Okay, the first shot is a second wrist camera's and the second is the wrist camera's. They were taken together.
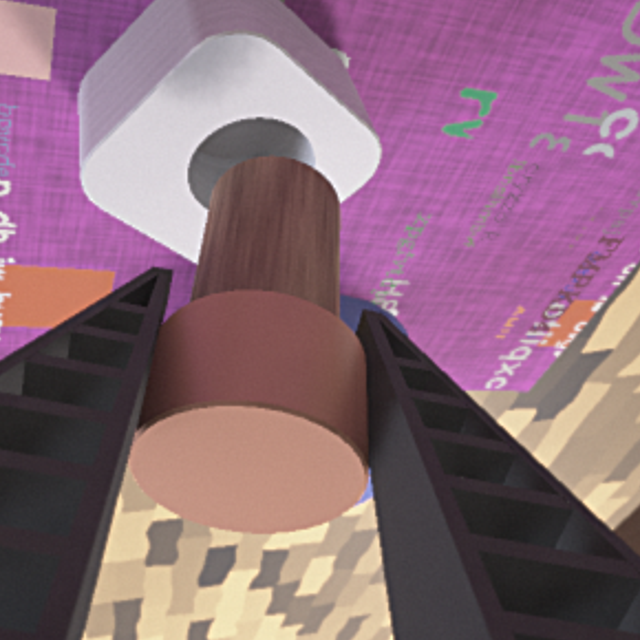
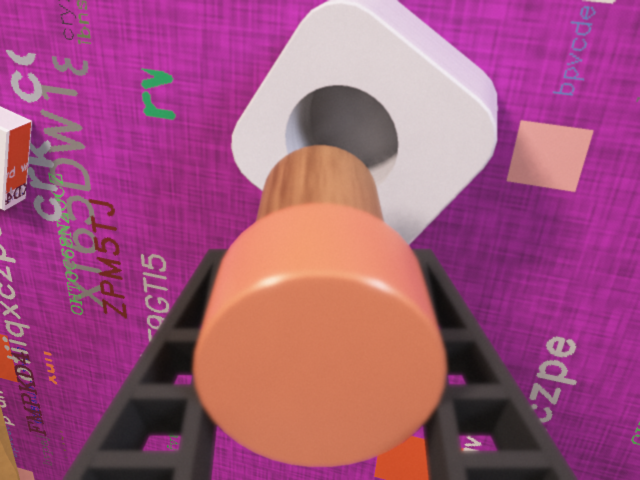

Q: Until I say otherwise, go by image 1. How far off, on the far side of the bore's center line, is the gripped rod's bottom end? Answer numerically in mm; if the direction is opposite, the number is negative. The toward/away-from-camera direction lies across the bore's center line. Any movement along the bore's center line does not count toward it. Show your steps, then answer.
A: Image 1: leading end at [275, 204], bore at [252, 171]
Image 2: leading end at [319, 197], bore at [340, 143]
Let g be the gap along the axis, d the offset away from image 1's camera, and s the offset to the right in image 1
s ≈ 2.7 mm
In image 1 it looks 7.0 mm out along the axis: 0.65 g + 0.76 d - 0.01 s = 7.0
In image 2 it looks 11.6 mm out along the axis: 0.38 g - 0.5 d + 0.78 s = 11.6
Solving: g = 17.5 mm, d = -5.7 mm
Final answer: -5.7
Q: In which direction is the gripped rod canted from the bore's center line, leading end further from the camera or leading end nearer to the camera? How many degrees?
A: 6° further
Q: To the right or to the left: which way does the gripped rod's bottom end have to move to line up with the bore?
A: Left
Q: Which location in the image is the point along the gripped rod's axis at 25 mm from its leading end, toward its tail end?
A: [265, 301]
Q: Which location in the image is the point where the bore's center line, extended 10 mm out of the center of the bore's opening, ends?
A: [260, 203]
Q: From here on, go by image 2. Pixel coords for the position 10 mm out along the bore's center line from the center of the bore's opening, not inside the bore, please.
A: [329, 157]
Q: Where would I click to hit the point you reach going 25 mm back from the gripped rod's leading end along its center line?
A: [319, 255]
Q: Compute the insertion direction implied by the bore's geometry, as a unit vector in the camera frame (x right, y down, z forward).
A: [0.26, -0.45, 0.85]
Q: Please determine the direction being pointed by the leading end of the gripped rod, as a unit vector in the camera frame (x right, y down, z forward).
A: [0.00, -0.47, 0.88]
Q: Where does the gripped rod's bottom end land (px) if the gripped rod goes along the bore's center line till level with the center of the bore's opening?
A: [339, 168]
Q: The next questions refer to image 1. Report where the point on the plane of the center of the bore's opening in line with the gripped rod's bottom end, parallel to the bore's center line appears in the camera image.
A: [259, 147]
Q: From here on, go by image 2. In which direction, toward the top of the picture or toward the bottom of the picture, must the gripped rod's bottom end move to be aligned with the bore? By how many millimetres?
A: 6.2 mm up
